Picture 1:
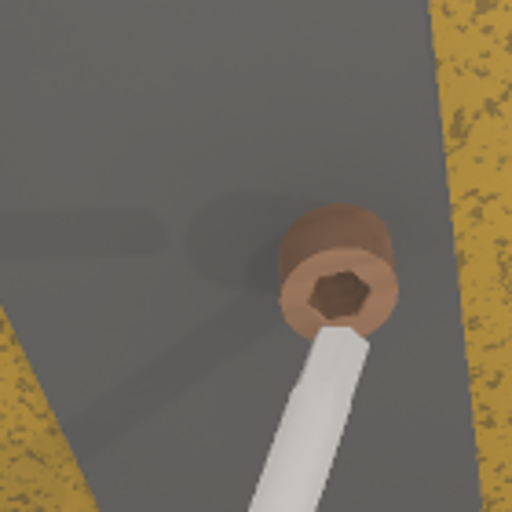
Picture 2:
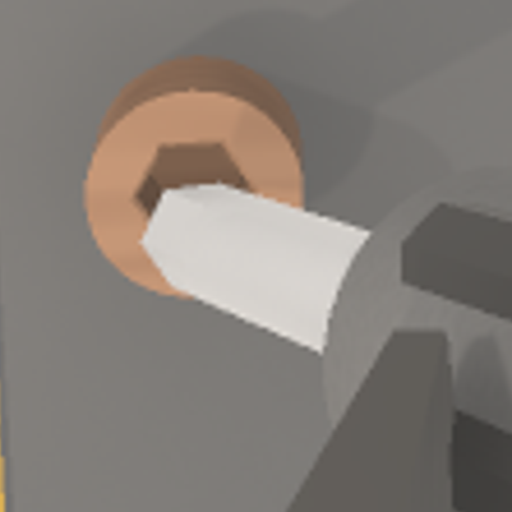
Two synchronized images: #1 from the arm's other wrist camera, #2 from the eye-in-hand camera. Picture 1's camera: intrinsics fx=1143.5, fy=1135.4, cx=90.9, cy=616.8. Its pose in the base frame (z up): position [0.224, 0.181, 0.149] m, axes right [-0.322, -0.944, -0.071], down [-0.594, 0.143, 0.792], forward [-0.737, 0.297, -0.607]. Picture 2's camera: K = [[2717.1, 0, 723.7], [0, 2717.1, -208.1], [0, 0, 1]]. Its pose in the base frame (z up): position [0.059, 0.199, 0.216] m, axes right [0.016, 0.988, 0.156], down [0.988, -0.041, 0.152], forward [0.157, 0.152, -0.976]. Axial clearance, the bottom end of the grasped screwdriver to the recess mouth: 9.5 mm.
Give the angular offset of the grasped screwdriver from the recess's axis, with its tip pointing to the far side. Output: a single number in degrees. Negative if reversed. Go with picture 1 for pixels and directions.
-11
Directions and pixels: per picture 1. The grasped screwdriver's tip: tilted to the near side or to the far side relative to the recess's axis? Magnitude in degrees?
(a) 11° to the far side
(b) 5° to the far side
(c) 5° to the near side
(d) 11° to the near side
d
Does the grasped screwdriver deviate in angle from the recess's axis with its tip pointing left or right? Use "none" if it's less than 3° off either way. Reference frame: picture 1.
Right
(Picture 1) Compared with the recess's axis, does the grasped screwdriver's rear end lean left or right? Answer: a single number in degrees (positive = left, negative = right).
+20
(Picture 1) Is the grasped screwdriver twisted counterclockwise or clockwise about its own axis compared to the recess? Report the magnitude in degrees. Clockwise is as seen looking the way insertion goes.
0°
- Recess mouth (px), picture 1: (338, 297)
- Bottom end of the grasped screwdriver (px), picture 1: (341, 340)
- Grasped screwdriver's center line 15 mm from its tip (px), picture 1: (310, 430)
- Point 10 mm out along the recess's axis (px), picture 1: (343, 342)
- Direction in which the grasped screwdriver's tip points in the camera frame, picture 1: [0.35, -0.87, 0.35]
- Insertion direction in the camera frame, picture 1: [0.07, -0.79, 0.61]
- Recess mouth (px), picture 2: (194, 194)
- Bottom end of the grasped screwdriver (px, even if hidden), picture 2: (192, 233)
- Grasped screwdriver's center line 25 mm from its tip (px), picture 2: (316, 280)
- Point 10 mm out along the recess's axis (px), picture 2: (190, 235)
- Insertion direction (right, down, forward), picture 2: [-0.16, -0.15, 0.98]
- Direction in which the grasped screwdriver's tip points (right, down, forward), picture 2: [-0.49, 0.02, 0.87]
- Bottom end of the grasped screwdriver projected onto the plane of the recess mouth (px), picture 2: (196, 194)
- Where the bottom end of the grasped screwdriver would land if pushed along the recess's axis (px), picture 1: (337, 297)
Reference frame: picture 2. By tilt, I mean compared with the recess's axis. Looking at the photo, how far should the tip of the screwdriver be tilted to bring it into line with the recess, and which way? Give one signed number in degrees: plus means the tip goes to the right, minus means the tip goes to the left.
19°
